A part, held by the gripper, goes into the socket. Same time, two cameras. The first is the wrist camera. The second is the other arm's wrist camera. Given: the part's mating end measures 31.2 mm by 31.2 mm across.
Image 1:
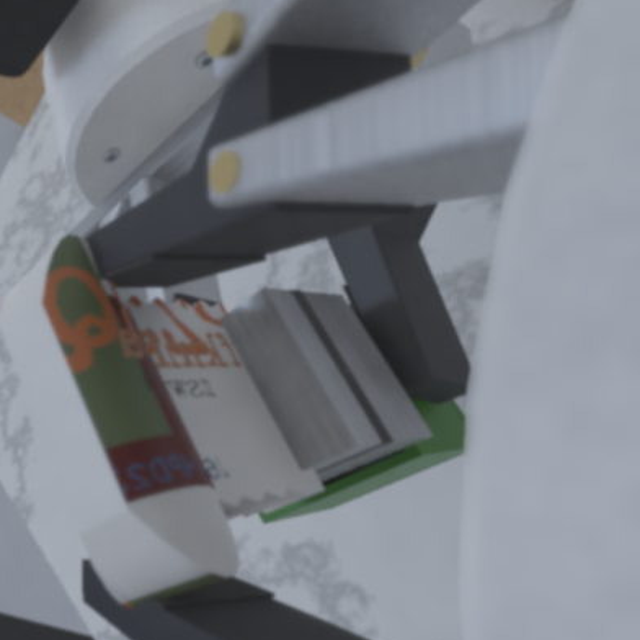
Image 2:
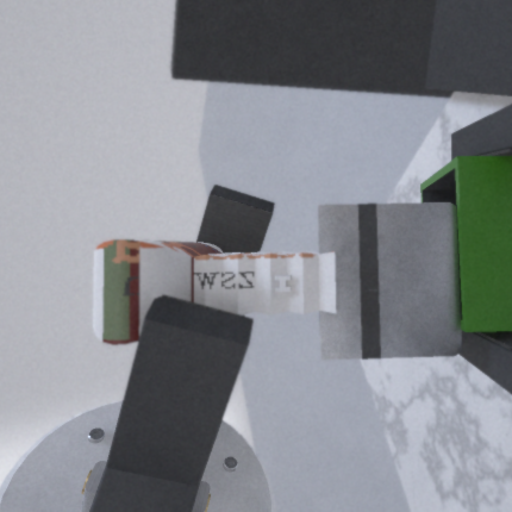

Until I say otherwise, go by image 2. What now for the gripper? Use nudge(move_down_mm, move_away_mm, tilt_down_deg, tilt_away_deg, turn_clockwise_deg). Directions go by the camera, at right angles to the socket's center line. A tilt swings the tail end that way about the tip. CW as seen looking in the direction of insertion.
nudge(-6.7, 0.5, 0, 0, -2)
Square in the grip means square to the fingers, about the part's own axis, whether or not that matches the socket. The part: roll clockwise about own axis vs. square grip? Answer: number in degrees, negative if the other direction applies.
-28
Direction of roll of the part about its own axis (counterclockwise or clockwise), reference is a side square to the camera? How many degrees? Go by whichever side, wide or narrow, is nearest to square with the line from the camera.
4° clockwise
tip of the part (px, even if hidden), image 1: (315, 400)
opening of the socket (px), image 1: (290, 417)
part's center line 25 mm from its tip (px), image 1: (244, 404)
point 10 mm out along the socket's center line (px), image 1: (263, 419)
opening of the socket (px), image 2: (439, 245)
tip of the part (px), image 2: (440, 273)
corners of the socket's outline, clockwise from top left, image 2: (422, 190), (455, 167), (462, 320), (426, 306)
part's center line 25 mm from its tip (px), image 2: (334, 276)
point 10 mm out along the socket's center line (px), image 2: (397, 246)
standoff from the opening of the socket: 0 mm
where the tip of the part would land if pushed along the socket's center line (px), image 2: (441, 273)
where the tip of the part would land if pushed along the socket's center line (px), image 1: (316, 400)
